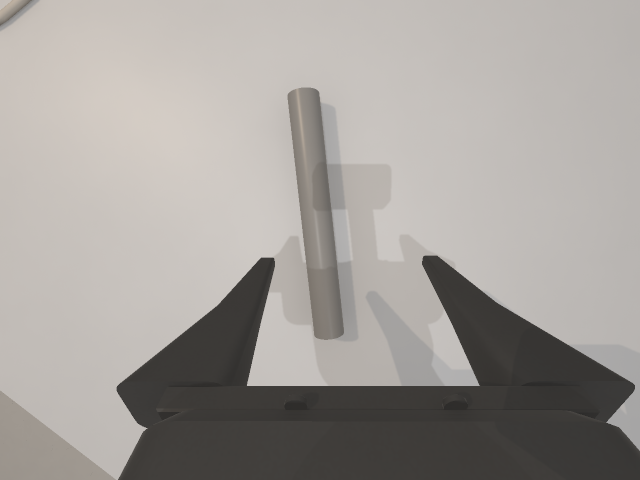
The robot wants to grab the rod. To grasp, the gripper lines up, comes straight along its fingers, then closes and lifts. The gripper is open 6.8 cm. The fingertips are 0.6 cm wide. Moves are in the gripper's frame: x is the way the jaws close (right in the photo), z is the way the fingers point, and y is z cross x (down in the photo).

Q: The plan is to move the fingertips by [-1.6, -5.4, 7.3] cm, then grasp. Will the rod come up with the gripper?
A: No.

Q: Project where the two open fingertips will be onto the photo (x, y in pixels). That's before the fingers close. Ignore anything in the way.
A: [258, 119] and [372, 117]

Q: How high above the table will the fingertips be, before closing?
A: 3.1 cm

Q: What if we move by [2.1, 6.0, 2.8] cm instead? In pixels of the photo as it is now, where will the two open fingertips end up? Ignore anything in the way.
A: [322, 314] and [426, 313]

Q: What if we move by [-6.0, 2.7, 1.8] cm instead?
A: [179, 285] and [298, 283]
